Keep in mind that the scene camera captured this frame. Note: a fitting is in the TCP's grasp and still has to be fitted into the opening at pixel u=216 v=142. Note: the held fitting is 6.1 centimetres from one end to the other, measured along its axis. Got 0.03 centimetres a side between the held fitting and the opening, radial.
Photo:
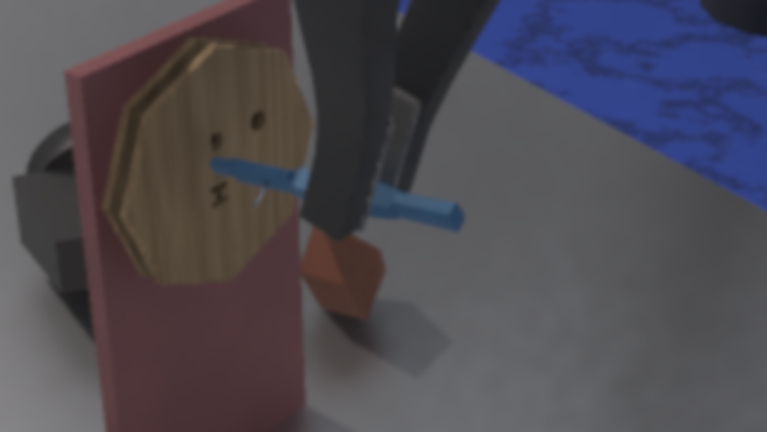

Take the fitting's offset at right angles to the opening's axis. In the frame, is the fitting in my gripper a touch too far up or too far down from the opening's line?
down
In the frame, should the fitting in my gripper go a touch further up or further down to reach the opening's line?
up
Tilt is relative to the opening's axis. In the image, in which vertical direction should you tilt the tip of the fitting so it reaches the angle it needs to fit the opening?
Up
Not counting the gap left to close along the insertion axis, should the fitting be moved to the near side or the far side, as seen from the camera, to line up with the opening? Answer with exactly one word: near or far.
far
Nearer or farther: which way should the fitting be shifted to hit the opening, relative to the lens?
Farther
